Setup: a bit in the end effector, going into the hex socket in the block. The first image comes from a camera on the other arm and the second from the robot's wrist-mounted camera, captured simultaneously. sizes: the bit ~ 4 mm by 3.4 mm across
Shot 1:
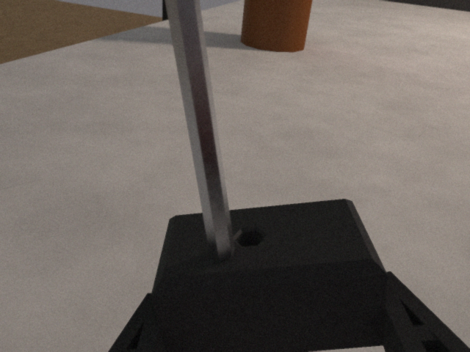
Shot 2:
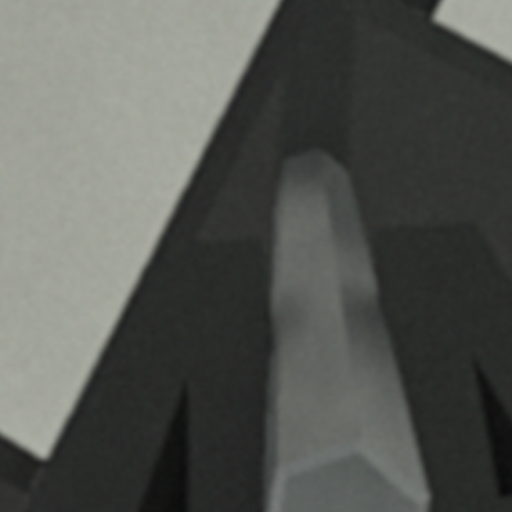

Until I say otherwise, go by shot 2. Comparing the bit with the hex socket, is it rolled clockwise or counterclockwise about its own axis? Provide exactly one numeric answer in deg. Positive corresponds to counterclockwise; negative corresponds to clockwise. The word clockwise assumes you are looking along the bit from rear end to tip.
17
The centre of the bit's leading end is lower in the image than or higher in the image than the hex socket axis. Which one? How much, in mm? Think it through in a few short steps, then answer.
Tip at (312, 185), hex socket at (344, 295)
Gap along the axis ≈ 0.2 mm
Pushed straight in, it lands at (312, 184)
Its miss has a component of 110.4 px up in the image
Scale that way ≈ 19.66 px/mm
Offset = 110.4 / 19.66 = 5.6 mm
Answer: Higher, 5.6 mm
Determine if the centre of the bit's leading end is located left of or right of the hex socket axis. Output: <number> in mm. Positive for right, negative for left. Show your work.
Tip at (312, 185), hex socket at (344, 295)
Gap along the axis ≈ 0.2 mm
Pushed straight in, it lands at (312, 184)
Its miss has a component of 30.4 px left
Scale that way ≈ 19.17 px/mm
Offset = 30.4 / 19.17 = 1.6 mm
Answer: -1.6
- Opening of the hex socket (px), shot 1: (249, 236)
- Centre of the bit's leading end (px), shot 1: (222, 253)
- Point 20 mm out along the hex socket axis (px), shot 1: (235, 119)
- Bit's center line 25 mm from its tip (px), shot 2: (319, 258)
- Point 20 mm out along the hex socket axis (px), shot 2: (356, 375)
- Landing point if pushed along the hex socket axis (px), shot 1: (222, 254)
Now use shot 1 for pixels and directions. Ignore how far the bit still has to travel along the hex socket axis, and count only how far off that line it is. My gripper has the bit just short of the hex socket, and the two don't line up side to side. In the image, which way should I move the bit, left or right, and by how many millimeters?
Right, 4.5 mm
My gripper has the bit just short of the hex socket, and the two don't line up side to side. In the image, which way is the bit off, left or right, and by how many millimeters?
Left, 4.5 mm
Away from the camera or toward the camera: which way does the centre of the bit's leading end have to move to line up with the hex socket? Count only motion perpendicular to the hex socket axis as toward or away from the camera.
Away
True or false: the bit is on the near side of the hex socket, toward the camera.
True
